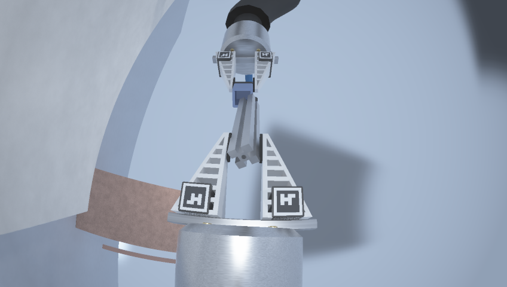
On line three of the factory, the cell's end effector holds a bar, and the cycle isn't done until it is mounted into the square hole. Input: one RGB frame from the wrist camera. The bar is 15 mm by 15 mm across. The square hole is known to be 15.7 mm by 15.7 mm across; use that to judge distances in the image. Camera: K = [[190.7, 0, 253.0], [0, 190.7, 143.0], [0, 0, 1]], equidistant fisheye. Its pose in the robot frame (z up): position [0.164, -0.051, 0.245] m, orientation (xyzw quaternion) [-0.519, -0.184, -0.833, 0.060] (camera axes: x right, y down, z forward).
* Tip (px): (249, 102)
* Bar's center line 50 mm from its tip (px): (247, 125)
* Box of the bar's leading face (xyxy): [239, 93, 259, 111]
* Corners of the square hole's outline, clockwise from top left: (234, 90), (250, 90), (250, 105), (235, 105)
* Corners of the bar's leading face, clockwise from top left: (239, 99), (252, 93), (259, 105), (246, 111)
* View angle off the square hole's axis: 19°
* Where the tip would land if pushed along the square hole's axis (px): (249, 101)
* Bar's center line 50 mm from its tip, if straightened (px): (248, 123)
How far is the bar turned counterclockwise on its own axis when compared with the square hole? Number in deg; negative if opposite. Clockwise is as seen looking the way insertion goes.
28
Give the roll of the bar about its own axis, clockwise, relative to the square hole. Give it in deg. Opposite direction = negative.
-28
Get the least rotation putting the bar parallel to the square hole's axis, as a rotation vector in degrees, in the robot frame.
[0, 1, -2]
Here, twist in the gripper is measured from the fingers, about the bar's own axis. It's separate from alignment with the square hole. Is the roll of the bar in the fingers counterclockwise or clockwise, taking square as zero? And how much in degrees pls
Counterclockwise, 28°
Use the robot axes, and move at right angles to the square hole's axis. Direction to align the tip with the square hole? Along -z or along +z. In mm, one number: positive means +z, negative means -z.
-7.9
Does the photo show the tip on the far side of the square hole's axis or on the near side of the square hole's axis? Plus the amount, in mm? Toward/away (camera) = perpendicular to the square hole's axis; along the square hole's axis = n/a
Far side, 2.9 mm
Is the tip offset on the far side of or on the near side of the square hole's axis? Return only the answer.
Far side
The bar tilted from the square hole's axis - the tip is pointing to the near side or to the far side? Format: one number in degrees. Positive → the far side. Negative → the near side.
-2
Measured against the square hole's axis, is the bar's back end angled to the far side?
Yes
